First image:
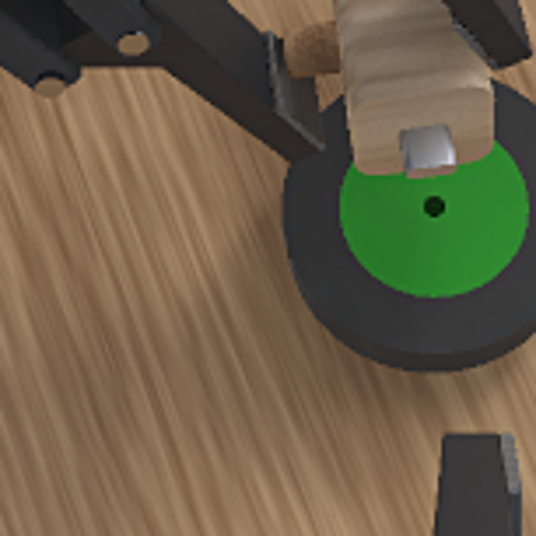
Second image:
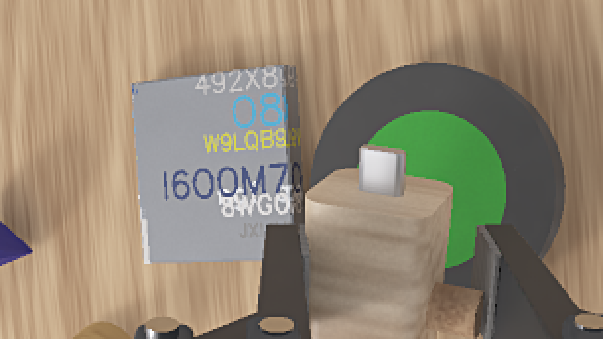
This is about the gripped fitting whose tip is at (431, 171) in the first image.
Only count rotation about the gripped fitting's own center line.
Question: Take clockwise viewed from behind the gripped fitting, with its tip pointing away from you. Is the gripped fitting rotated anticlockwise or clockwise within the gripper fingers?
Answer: anticlockwise
